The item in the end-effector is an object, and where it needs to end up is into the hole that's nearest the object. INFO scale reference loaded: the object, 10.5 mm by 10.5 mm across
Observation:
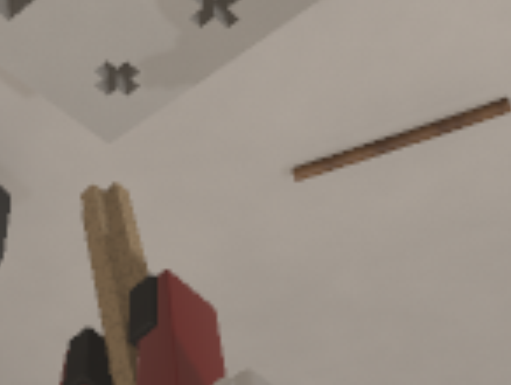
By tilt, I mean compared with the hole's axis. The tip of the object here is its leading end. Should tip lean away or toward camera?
toward
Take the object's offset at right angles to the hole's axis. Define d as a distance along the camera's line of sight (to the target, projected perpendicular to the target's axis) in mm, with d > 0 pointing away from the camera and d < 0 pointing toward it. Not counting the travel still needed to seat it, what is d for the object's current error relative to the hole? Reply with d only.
-2.0
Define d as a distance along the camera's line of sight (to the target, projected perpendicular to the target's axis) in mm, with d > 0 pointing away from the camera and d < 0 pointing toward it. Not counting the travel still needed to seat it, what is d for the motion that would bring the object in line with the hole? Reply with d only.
2.0
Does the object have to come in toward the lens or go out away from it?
out
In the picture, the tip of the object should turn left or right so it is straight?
right
